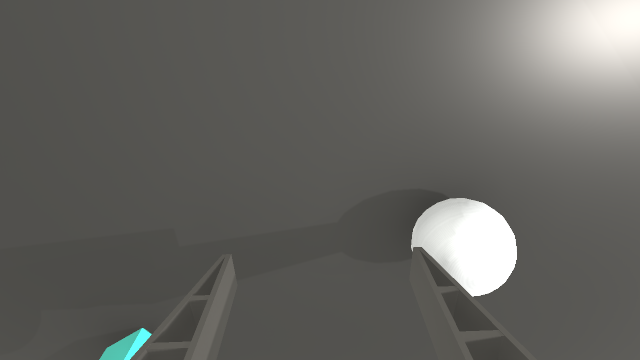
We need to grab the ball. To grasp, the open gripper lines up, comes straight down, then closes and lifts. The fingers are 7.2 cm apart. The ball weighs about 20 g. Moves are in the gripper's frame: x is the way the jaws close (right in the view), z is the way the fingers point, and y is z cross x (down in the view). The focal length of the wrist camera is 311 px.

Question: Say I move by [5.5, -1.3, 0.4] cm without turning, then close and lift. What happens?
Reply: It's held firmly, and lifts cleanly.

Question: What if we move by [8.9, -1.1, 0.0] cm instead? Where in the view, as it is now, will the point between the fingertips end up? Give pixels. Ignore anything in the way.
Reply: [549, 237]

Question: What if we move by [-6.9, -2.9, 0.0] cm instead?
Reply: [132, 212]

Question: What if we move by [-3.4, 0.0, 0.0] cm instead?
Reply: [238, 270]
